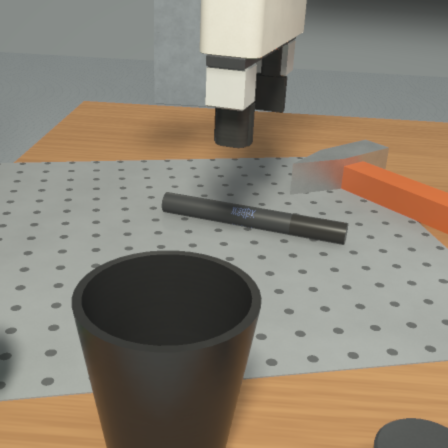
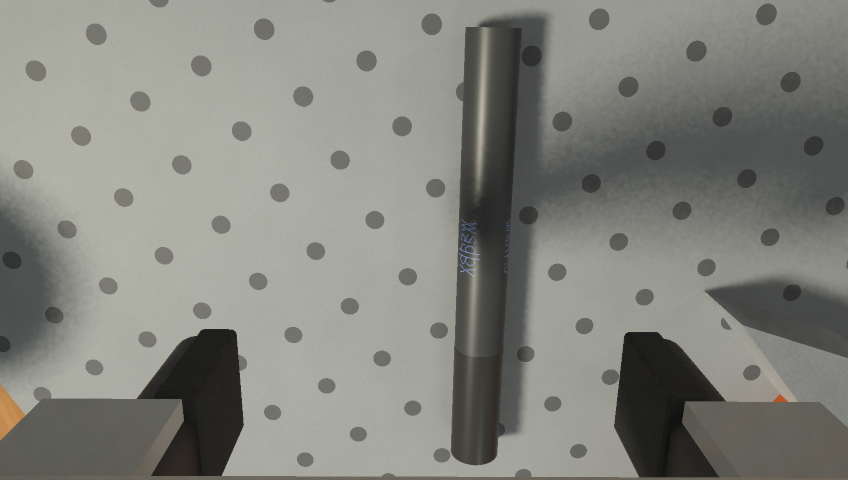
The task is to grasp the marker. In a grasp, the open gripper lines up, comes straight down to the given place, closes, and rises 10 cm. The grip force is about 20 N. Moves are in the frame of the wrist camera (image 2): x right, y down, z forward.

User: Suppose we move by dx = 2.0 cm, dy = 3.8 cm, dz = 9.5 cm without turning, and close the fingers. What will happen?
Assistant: It's held firmly, and lifts cleanly.
